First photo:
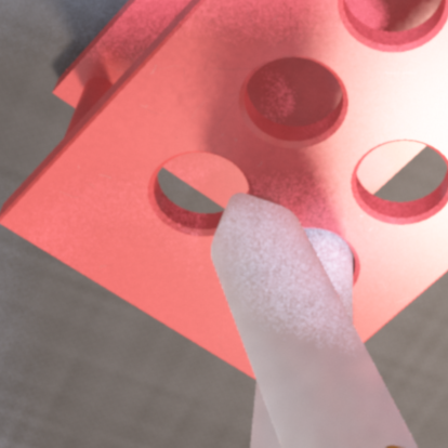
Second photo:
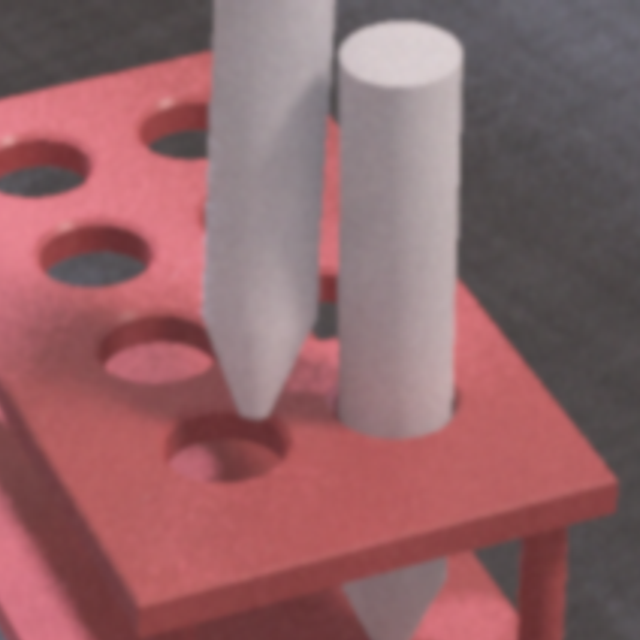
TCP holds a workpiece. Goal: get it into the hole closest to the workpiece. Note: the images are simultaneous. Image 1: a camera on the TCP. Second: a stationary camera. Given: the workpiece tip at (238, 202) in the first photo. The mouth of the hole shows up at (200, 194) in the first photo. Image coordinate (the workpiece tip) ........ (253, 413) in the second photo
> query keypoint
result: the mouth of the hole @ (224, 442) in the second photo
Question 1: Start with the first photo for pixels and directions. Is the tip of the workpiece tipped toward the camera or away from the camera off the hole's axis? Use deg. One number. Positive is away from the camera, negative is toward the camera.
8
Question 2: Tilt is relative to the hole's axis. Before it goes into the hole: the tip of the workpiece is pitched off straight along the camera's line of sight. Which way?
Away from the lens
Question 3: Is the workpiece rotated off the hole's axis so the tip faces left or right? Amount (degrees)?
16° left
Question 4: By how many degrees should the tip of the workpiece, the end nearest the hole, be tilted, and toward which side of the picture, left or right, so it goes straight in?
16° to the right
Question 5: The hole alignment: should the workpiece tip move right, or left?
left
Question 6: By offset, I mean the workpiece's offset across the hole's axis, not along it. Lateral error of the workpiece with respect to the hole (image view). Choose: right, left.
Right
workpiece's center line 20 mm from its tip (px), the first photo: (274, 283)
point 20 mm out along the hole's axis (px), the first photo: (182, 291)
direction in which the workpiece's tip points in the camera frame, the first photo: [-0.35, -0.38, 0.86]
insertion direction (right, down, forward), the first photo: [-0.05, -0.48, 0.88]
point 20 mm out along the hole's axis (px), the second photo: (222, 286)
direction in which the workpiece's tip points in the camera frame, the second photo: [-0.02, 0.91, 0.42]
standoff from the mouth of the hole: 0.6 mm
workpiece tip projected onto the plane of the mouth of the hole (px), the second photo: (253, 418)
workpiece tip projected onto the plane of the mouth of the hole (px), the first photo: (239, 199)
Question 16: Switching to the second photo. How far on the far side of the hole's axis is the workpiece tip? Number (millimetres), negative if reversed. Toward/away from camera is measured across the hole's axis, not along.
4.3
